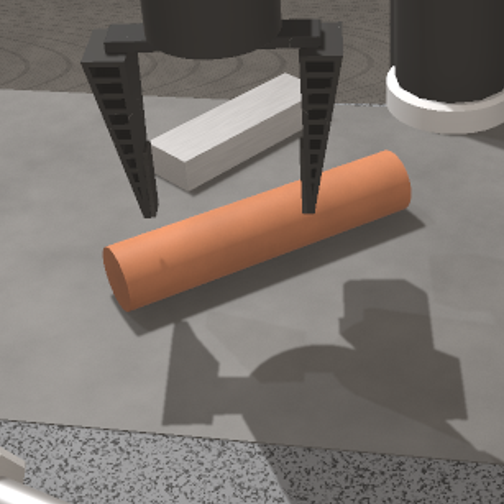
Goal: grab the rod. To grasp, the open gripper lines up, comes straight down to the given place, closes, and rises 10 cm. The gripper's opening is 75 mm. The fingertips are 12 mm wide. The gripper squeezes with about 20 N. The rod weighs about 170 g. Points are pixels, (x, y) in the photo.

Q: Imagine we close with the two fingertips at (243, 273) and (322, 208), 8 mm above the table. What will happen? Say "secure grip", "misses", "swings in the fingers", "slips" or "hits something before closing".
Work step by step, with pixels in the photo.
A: Way in: a finger hits the rod at (329, 171).
Answer: hits something before closing
